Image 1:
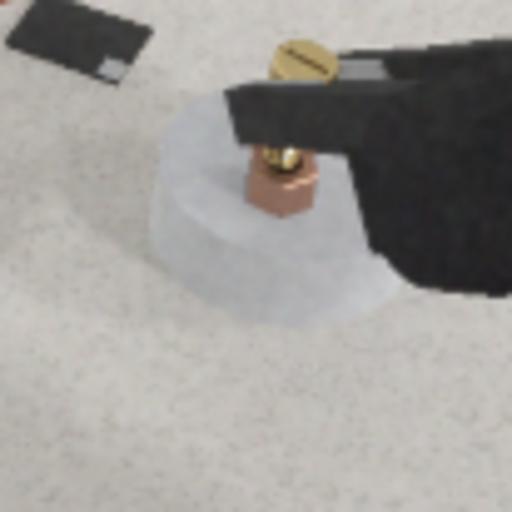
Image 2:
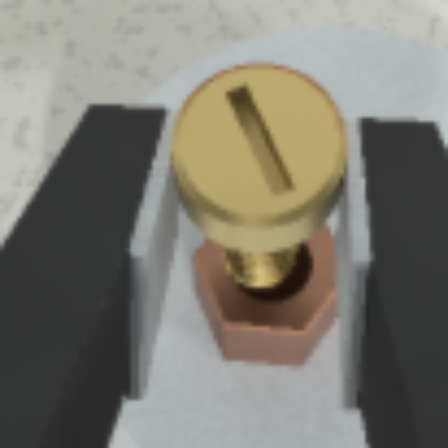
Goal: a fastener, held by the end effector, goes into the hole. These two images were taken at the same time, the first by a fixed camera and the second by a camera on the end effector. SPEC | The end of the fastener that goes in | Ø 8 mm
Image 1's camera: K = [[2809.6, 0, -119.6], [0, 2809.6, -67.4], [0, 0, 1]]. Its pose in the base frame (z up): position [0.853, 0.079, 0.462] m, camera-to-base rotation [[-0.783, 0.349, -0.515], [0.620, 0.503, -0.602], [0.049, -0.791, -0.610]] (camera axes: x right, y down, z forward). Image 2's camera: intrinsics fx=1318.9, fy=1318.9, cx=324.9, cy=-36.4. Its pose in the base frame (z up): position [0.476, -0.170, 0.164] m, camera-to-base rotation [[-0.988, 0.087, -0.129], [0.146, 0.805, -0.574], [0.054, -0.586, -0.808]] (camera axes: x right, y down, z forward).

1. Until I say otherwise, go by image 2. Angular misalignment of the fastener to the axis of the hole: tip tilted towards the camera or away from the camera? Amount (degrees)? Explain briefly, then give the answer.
If it were straight, the fastener would be seen about 24° from end-on
It's seen about 18° from end-on
Its top leans 24 - 18 = 6° towards the camera, so its tip points away from the camera
Answer: away, 6 deg
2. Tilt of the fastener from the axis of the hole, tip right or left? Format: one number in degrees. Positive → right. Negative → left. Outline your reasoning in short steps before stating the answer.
Tip at [260, 251]
30 mm back along its center line: [259, 144]
If it were straight, that would be at [264, 110]
The difference has a component of 3.6 px left
At about 11.58 px/mm, that's 3.6 / 11.58 = 0.3 mm
Its top leans asin(0.3 / 30) = 1° that way, so its tip points right
Answer: 1
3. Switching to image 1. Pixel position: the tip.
[280, 155]
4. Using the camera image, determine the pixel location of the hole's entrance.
[284, 161]
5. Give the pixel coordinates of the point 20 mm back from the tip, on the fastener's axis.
[297, 95]
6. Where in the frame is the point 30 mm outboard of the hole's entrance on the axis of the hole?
[303, 61]
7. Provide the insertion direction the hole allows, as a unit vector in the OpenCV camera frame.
[-0.05, 0.79, 0.61]
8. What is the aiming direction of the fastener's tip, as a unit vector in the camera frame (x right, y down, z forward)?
[-0.09, 0.72, 0.68]
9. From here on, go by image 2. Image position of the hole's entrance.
[271, 263]
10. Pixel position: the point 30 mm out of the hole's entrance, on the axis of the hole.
[279, 126]
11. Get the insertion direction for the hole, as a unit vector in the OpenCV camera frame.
[-0.05, 0.59, 0.81]
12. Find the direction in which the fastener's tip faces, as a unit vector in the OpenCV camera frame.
[-0.04, 0.50, 0.87]
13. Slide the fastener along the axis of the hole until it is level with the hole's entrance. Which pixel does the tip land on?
[259, 260]
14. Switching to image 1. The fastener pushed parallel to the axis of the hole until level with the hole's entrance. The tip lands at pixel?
[279, 162]
